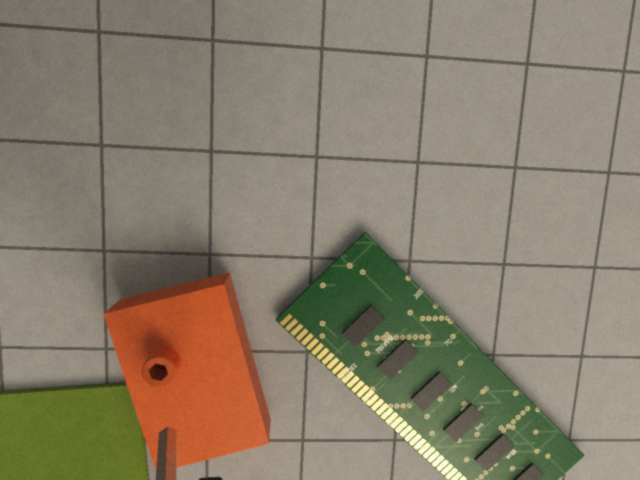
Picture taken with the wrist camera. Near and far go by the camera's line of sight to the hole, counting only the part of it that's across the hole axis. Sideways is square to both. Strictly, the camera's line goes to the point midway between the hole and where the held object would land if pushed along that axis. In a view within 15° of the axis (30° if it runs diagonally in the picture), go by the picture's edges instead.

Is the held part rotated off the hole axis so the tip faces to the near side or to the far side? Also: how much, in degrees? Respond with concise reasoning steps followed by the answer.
Tip at (167, 434)
10 mm back along its center line: (166, 460)
If it were straight, that would be at (155, 464)
The difference has a component of 6.9 px to the near side
At about 4.49 px/mm, that's 6.9 / 4.49 = 1.5 mm
Its rear end leans asin(1.5 / 10) = 9° that way, so its tip points to the far side
Final answer: far side, 9°
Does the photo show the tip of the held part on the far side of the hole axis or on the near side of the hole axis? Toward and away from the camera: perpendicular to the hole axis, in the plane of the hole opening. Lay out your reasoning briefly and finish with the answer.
Tip at (167, 434), hole at (158, 372)
Gap along the axis ≈ 6.0 mm
Pushed straight in, it lands at (174, 419)
Its miss has a component of 37.6 px to the far side
Scale that way ≈ 3.96 px/mm
Offset = 37.6 / 3.96 = 9.5 mm
Final answer: far side
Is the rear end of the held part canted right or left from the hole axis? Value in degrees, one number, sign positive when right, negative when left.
11
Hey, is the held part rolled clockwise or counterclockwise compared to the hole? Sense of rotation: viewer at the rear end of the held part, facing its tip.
clockwise
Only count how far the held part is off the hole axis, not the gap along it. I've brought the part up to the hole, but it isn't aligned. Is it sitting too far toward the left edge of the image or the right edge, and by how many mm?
The right edge, 8.4 mm
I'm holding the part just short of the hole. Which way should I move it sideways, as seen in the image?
Left.
